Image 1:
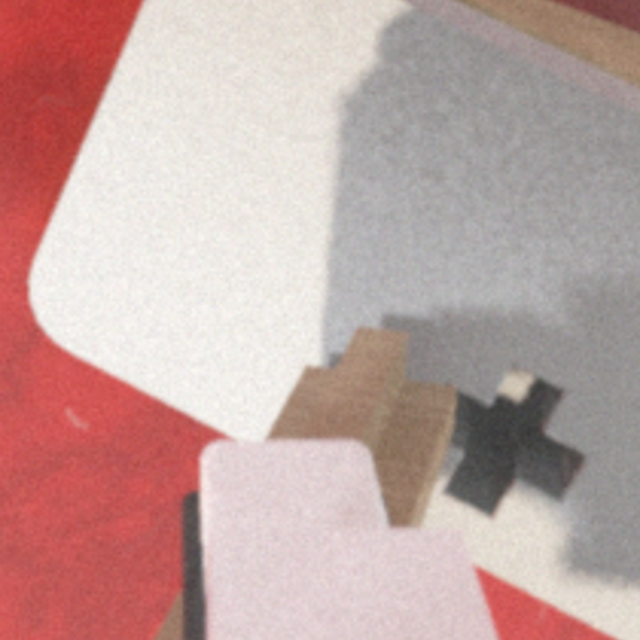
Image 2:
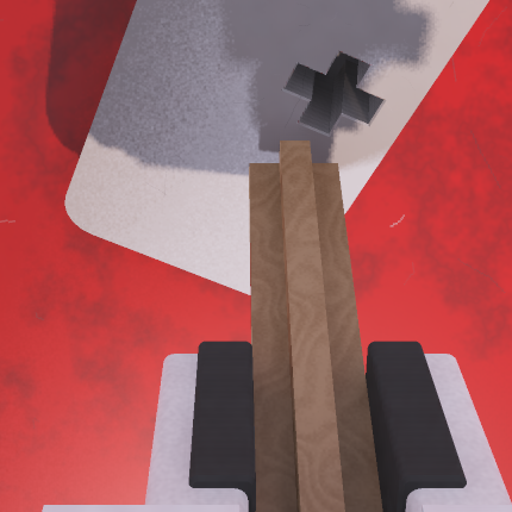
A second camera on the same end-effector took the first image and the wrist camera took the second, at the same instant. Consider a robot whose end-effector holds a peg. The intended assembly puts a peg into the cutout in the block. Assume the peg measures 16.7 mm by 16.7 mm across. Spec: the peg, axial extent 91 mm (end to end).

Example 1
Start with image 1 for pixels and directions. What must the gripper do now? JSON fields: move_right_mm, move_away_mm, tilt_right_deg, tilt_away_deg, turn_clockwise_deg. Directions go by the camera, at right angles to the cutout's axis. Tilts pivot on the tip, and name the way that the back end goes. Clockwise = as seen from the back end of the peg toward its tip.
{"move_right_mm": 14.3, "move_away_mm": 4.4, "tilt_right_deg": 3, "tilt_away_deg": -9, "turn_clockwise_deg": 22}
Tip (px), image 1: (378, 397)
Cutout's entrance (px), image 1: (502, 443)
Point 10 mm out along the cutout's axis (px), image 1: (497, 476)
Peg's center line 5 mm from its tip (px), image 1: (369, 418)
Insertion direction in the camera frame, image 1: [0.26, -0.24, 0.94]
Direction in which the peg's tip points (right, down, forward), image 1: [0.33, -0.37, 0.87]
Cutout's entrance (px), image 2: (333, 95)
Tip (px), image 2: (292, 173)
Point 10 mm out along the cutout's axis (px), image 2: (330, 126)
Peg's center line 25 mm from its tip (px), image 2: (300, 274)
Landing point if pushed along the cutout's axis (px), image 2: (296, 149)
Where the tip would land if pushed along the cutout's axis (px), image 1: (386, 375)
